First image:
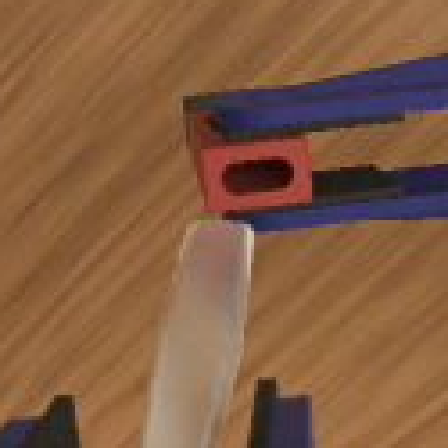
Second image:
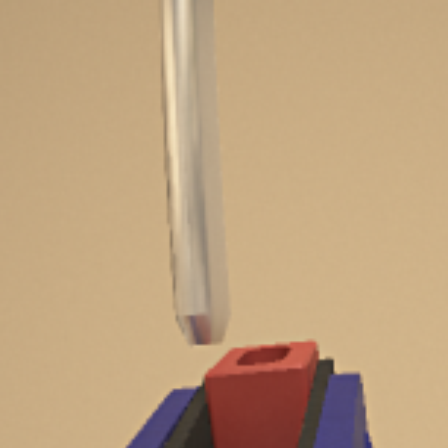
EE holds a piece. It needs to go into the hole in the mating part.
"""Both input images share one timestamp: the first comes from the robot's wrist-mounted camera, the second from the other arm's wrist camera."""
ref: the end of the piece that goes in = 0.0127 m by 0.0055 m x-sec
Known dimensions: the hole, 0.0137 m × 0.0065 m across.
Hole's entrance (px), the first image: (257, 176)
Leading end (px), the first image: (221, 229)
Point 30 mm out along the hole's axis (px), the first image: (280, 221)
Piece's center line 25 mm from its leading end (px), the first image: (212, 273)
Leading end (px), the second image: (206, 344)
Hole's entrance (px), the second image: (264, 355)
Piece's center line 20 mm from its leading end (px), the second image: (196, 203)
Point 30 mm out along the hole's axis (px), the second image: (240, 125)
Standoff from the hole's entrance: 1.1 mm
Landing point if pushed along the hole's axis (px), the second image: (207, 352)
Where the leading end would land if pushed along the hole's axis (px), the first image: (220, 227)

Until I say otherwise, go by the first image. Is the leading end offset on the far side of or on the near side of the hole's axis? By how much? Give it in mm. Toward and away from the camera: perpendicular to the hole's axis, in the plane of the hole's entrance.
Far side, 6.8 mm

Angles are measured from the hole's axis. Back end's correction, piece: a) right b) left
a

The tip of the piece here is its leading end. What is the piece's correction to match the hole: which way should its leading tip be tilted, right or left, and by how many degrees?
Left, 8.3 degrees

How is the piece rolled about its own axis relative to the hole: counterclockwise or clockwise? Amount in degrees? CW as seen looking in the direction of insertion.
Clockwise, 8.0°

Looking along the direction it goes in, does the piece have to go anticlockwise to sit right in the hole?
Yes
